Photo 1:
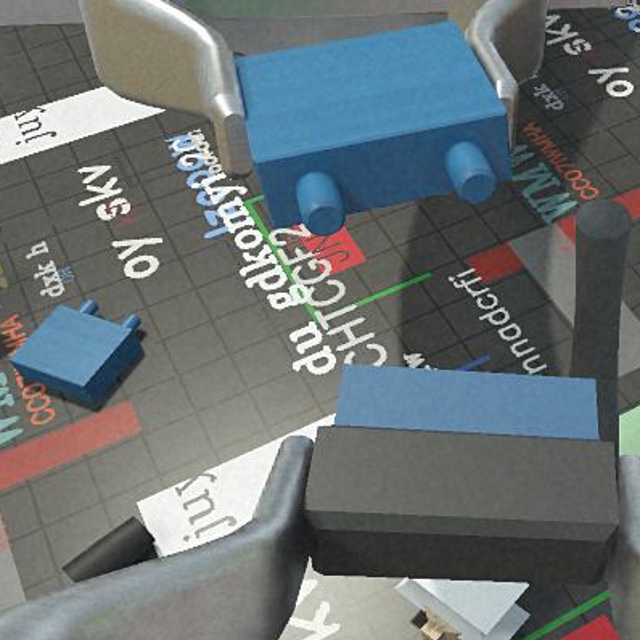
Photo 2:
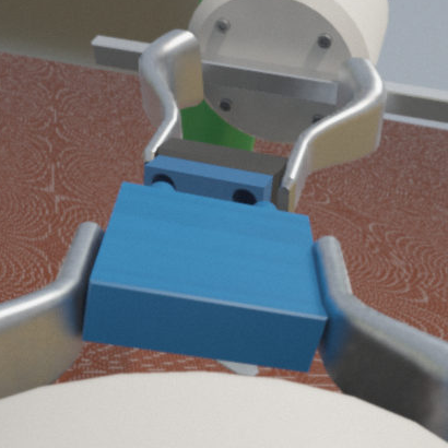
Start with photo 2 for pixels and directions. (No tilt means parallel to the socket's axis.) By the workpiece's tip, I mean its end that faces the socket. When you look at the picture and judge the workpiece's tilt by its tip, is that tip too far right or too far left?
The tip is too far left.

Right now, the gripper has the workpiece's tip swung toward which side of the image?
Left

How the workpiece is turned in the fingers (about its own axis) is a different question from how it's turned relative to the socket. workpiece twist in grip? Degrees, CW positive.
+8°

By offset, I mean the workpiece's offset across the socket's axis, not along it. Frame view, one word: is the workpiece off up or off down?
up

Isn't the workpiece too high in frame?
Yes

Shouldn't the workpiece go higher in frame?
No

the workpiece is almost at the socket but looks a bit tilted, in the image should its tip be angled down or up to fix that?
its tip should be angled down.

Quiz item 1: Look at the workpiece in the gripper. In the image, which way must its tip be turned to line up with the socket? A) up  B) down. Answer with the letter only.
B

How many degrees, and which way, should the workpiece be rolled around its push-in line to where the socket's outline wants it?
8° counterclockwise.

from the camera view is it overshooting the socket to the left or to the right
to the right

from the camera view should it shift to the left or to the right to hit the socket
to the left
